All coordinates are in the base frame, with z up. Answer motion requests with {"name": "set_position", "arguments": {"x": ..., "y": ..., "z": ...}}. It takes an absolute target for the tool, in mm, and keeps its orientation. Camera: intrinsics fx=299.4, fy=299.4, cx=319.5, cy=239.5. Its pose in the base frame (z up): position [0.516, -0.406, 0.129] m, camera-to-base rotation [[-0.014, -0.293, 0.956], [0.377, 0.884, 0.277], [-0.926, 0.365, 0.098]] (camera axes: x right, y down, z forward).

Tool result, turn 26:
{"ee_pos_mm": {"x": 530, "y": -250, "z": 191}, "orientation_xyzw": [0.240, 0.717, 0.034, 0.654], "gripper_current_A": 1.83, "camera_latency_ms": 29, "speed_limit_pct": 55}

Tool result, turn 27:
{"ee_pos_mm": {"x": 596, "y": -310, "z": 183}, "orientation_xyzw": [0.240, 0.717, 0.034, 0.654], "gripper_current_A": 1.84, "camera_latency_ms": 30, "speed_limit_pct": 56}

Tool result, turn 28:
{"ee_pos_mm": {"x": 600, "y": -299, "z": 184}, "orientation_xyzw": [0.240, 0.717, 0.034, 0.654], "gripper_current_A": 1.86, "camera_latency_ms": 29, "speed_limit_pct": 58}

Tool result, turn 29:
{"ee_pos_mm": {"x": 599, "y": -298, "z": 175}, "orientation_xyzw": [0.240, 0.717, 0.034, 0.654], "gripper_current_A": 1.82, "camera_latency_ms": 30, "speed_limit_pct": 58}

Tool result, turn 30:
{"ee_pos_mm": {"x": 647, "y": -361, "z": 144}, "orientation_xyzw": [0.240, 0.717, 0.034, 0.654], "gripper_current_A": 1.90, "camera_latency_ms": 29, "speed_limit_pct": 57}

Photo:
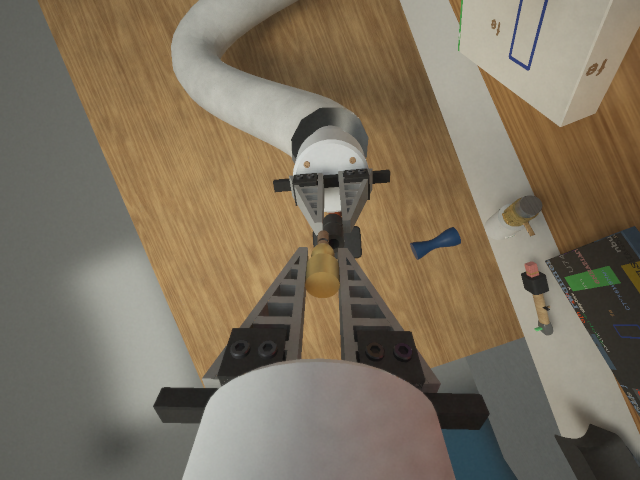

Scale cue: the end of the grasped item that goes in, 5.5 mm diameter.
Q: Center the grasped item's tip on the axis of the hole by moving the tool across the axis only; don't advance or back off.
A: {"name": "set_position", "arguments": {"x": 648, "y": -354, "z": 141}}

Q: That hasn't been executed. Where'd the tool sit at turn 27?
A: {"x": 596, "y": -310, "z": 183}
